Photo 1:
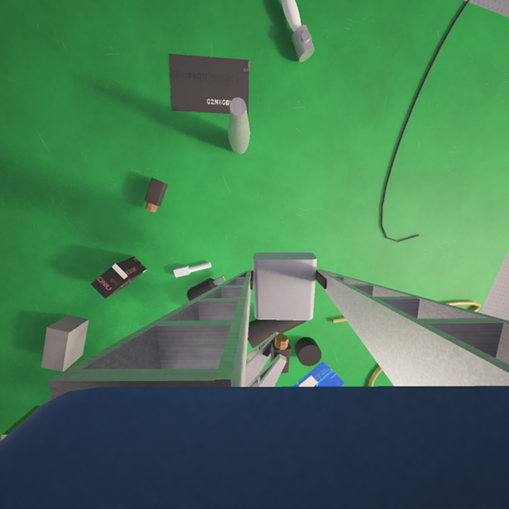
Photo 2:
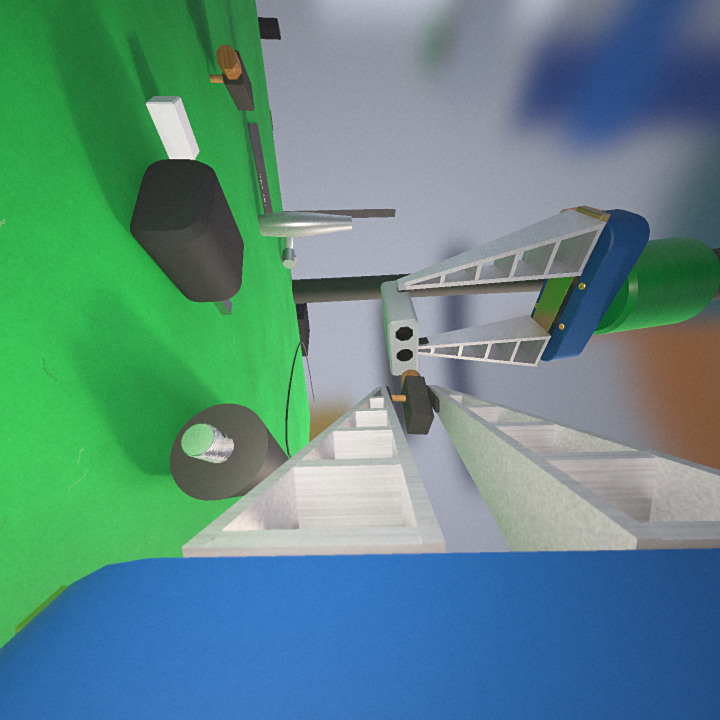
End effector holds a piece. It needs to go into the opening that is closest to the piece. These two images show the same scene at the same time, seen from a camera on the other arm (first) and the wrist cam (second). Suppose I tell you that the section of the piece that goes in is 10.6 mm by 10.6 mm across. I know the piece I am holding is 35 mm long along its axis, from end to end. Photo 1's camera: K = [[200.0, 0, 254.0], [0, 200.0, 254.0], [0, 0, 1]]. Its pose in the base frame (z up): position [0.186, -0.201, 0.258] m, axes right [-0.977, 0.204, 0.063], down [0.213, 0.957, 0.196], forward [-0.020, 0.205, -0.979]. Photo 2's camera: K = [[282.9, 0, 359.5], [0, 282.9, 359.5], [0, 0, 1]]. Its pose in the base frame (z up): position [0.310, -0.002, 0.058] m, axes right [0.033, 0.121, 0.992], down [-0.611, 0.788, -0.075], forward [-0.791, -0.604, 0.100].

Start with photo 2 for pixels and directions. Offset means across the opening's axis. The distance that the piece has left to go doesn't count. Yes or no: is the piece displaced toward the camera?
Yes

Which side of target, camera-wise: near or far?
Near.

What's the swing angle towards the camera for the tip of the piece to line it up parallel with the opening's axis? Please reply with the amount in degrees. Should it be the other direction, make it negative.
3

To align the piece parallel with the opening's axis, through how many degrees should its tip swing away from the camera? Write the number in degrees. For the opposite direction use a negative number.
-3
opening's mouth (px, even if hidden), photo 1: (287, 314)
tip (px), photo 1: (281, 337)
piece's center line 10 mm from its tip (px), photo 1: (280, 346)
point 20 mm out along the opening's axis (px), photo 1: (287, 334)
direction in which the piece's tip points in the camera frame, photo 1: [0.02, -0.95, -0.31]
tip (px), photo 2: (410, 376)
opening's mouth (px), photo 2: (404, 355)
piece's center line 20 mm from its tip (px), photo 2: (415, 401)
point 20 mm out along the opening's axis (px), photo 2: (409, 377)
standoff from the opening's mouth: 23 mm
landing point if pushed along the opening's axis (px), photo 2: (404, 350)
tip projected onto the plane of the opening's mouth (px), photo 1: (282, 314)
